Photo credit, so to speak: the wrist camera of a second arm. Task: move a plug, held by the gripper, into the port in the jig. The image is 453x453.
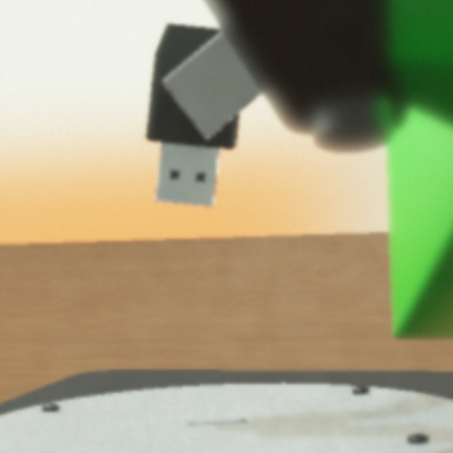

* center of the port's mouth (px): [217, 422]
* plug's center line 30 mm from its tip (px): [200, 55]
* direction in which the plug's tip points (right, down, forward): [-0.10, 0.99, 0.13]
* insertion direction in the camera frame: [0.05, 0.98, 0.18]
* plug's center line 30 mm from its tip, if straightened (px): [177, 54]
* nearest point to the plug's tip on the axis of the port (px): [209, 203]
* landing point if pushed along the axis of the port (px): [193, 420]
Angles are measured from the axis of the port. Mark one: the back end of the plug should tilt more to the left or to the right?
left
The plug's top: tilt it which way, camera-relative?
Toward the camera.
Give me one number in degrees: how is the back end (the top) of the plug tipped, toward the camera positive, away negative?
-3.5°
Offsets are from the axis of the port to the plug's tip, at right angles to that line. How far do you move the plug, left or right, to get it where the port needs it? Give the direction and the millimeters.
5.1 mm right
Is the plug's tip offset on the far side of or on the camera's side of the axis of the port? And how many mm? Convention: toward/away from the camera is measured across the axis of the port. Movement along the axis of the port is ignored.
Hard to tell from this view: somewhere between 2.0 mm to the far side and 13.0 mm to the far side. I'd look again from closer, or from another side.
